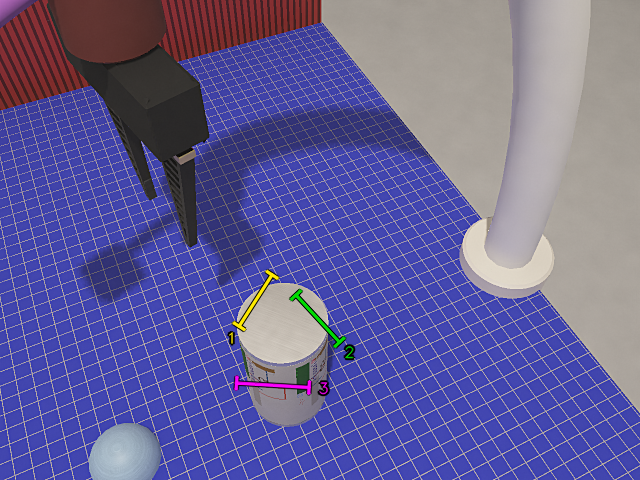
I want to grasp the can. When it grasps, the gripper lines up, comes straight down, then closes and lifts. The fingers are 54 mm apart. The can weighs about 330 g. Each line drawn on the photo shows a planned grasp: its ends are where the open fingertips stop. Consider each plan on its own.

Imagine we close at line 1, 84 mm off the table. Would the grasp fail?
Yes

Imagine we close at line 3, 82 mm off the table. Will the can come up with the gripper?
No.
